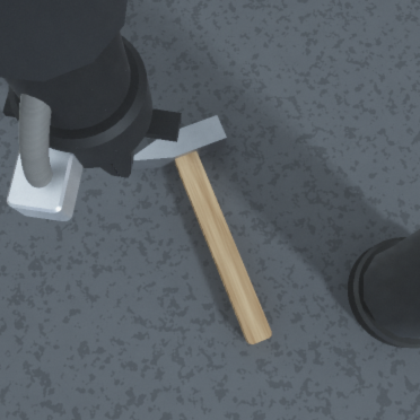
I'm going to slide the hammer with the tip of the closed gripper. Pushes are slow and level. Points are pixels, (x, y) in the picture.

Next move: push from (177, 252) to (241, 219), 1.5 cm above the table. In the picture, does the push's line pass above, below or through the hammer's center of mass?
Below it

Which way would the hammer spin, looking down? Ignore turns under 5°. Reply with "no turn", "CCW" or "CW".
CCW
